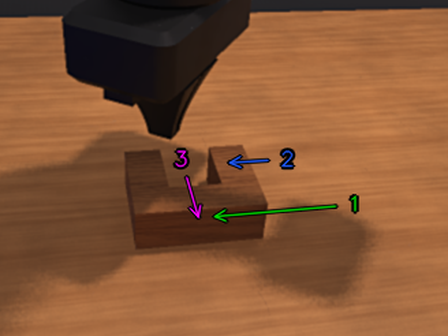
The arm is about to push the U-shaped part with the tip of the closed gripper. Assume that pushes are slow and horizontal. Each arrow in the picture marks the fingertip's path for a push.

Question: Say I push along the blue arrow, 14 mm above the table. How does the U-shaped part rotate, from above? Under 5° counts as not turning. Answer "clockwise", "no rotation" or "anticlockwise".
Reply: anticlockwise

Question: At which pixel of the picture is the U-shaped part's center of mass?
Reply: (193, 198)

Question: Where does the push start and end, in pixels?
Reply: From (268, 160) to (229, 162)
